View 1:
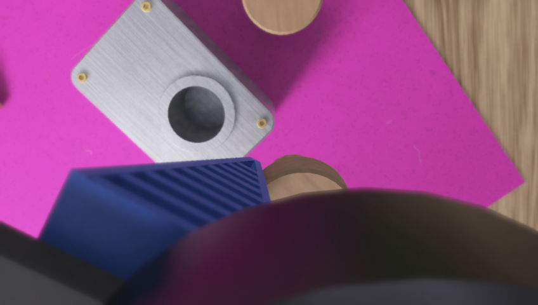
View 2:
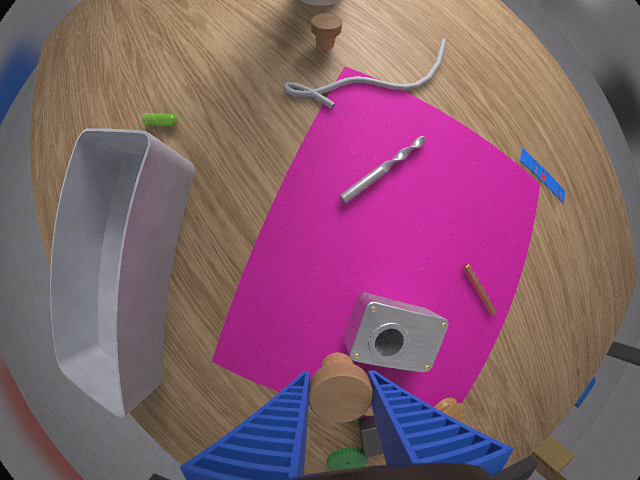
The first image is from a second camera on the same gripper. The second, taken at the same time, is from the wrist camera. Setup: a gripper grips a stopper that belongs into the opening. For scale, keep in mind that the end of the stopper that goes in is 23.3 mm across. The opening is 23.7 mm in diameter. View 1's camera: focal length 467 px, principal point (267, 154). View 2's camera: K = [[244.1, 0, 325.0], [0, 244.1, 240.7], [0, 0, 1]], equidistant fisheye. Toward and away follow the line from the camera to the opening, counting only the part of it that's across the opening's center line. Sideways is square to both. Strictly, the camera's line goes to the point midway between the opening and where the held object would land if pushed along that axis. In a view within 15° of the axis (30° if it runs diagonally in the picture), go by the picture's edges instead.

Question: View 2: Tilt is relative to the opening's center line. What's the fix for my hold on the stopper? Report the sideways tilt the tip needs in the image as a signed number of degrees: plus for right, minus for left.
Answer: -2°
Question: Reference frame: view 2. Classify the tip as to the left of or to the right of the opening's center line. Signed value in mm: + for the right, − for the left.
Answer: -39.9
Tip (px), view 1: (292, 181)
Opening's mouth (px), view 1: (196, 114)
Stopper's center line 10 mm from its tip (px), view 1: (294, 191)
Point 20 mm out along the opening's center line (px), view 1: (187, 123)
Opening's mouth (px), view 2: (389, 342)
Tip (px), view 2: (337, 366)
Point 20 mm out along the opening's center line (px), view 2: (397, 353)
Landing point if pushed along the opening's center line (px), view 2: (333, 348)
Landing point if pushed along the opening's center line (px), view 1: (290, 160)
